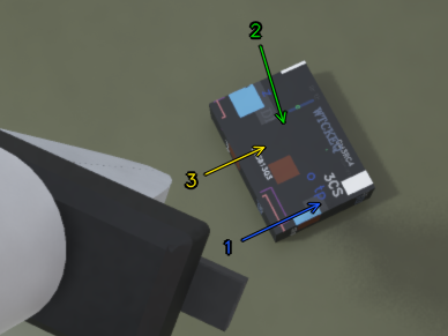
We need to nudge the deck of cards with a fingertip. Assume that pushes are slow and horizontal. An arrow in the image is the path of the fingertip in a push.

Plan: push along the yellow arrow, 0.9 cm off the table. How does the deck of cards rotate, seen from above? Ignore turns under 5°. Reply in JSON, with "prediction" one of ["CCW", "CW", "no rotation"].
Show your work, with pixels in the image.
The push goes from (205, 174) to (263, 147).
In the image, it goes mostly right.
The center of mass is at (290, 151).
The push's line passes above the center of mass.
Pushing right, above the center of mass, turns it clockwise.
Answer: {"prediction": "CW"}
